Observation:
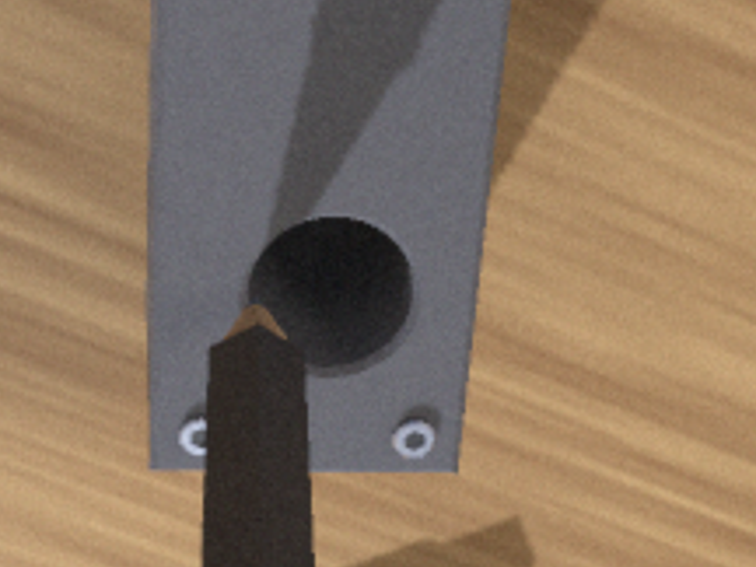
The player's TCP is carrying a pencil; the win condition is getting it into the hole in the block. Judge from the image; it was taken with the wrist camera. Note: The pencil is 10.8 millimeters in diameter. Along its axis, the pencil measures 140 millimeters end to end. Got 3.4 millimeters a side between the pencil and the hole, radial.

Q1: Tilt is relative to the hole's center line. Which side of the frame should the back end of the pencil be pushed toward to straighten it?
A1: Right
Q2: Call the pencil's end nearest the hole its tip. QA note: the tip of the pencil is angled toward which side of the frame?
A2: Right
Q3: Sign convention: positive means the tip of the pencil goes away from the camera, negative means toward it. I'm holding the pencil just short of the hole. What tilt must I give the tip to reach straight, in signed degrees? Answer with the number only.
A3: -5
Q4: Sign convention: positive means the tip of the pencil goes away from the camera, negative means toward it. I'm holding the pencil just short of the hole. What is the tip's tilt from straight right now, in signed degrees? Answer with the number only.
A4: 5
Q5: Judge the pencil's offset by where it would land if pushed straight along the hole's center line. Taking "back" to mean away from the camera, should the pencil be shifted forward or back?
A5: back
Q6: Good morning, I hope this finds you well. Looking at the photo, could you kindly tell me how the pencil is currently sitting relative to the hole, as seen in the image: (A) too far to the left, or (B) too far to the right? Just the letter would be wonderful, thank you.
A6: A
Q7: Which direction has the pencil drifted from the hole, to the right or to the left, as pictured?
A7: It has drifted to the left.
